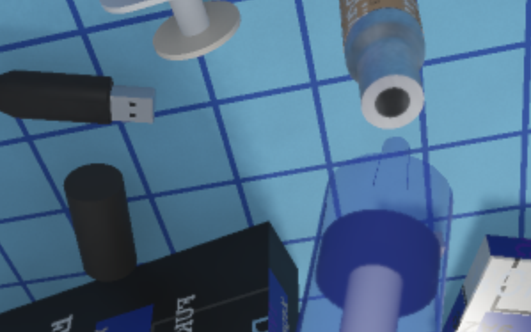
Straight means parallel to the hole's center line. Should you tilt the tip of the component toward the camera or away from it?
away
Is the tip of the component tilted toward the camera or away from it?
toward
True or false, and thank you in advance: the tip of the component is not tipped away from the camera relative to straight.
True
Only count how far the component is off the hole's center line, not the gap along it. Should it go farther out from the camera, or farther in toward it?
Farther in toward the camera, 2.0 mm.
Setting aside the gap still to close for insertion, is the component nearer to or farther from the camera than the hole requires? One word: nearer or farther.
farther
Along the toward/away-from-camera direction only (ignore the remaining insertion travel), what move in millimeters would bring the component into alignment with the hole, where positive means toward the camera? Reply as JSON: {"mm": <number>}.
{"mm": 2.0}
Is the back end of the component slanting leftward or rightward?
It slants leftward.
